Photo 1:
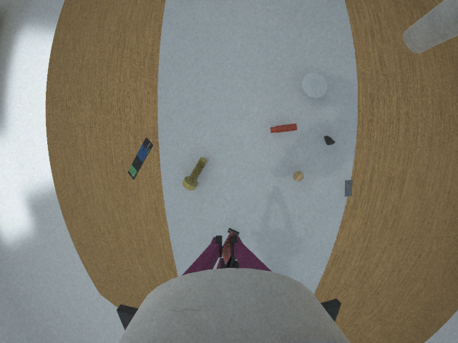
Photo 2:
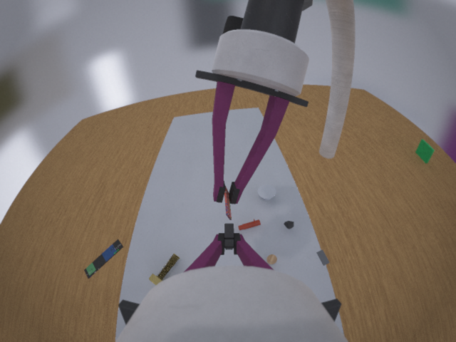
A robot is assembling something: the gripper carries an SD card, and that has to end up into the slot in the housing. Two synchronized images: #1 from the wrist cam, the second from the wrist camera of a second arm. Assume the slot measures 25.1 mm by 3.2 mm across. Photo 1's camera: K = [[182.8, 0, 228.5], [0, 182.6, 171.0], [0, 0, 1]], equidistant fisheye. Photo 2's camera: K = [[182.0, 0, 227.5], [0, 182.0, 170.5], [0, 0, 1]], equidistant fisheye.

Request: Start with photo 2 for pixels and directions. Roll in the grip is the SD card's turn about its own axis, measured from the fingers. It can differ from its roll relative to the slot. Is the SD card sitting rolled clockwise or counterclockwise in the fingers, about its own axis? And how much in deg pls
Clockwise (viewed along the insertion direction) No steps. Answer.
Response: 25° clockwise

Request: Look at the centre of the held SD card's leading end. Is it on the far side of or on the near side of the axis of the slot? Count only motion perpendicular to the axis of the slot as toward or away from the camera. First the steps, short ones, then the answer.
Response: Photo 2: leading end at [229, 217], slot at [229, 226]
Photo 1: leading end at [229, 255], slot at [230, 257]
Let g be the gap along the axis, d the offset away from photo 2's camera, and s the offset to the right in photo 2
s ≈ -0.1 mm
In photo 2 it looks 9.2 mm out along the axis: 0.98 g - 0.19 d = 9.2
In photo 1 it looks 2.4 mm out along the axis: 0.46 g + 0.86 d - 0.23 s = 2.4
Solving: g = 9.0 mm, d = -2.0 mm
Answer: Near side

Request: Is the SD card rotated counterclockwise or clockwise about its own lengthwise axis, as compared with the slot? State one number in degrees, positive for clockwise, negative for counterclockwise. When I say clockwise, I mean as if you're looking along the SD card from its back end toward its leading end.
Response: 9
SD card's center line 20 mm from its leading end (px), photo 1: [228, 246]
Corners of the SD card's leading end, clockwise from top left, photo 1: [233, 247], [234, 247], [226, 264], [224, 264]
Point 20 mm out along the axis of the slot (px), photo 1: [230, 249]
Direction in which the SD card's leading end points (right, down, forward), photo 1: [0.09, 0.83, 0.55]
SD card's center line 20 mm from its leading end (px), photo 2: [227, 200]
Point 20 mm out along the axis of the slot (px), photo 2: [229, 208]
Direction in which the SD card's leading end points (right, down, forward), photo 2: [0.08, 0.87, -0.49]
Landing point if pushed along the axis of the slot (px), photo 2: [229, 226]
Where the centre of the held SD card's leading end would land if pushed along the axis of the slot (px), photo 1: [230, 259]

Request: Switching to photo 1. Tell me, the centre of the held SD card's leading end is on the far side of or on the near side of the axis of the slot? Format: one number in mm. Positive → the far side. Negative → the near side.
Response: -2.0

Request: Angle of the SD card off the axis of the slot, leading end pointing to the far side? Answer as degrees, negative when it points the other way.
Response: -2
